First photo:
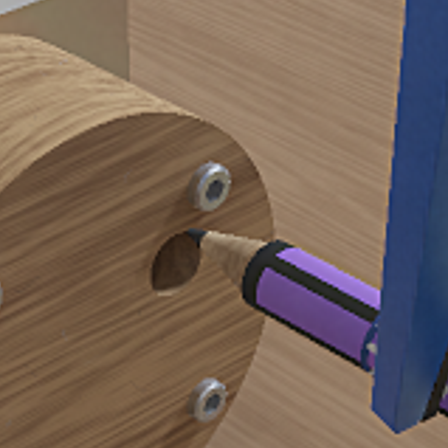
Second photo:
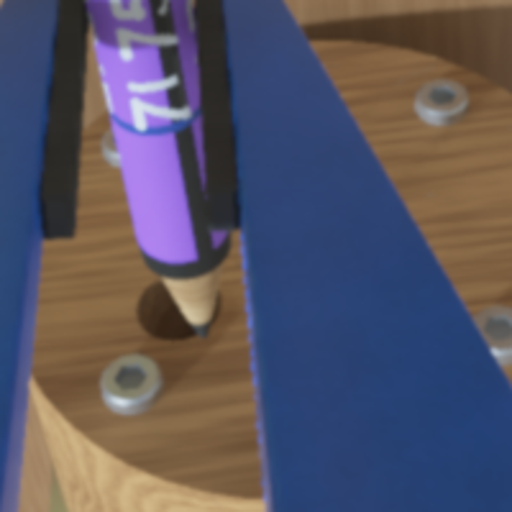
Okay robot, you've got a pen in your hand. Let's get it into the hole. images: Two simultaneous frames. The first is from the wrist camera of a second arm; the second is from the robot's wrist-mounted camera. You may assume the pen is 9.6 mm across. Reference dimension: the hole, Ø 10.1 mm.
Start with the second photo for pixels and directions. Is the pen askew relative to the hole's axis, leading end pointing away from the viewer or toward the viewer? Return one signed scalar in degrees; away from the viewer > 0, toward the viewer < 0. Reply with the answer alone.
1
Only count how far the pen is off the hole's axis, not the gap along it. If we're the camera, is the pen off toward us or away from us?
toward us
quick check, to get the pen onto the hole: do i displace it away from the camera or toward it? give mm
away from the camera, 9.9 mm
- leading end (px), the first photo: (189, 231)
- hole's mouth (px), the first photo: (176, 264)
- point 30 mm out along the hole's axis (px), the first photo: (331, 353)
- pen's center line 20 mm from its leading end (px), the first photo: (294, 288)
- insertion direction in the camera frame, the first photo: [-0.67, -0.42, 0.61]
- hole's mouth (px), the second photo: (179, 305)
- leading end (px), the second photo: (203, 334)
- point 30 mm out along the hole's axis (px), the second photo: (140, 121)
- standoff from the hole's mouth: 6.0 mm
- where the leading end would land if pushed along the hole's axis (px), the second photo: (210, 369)
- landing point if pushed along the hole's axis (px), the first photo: (159, 214)
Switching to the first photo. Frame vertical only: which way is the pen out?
Toward the top
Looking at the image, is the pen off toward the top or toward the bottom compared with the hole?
It's off toward the top of the image.
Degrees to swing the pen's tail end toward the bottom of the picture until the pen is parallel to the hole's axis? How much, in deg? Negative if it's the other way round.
0
